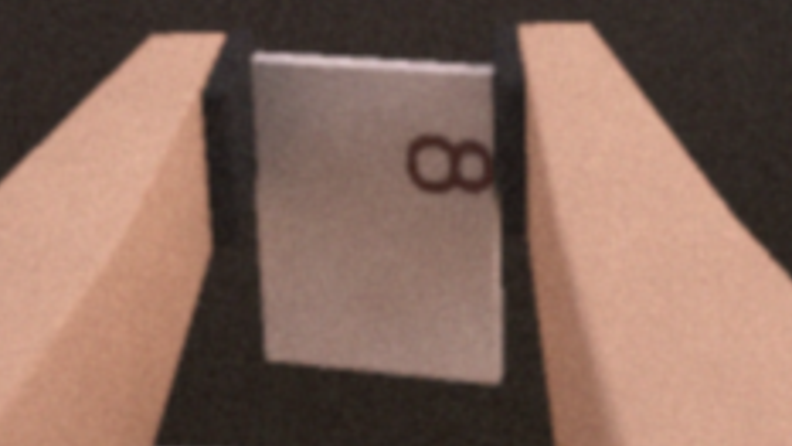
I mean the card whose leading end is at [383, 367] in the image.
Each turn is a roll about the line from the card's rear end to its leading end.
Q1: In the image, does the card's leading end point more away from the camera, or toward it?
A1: Away
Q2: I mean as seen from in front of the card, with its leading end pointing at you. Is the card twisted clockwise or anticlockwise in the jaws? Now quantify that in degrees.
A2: Anticlockwise, 15.7°
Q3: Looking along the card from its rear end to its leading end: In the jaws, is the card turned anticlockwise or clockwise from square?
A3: Clockwise
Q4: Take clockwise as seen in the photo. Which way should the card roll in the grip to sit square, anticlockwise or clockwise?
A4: Anticlockwise
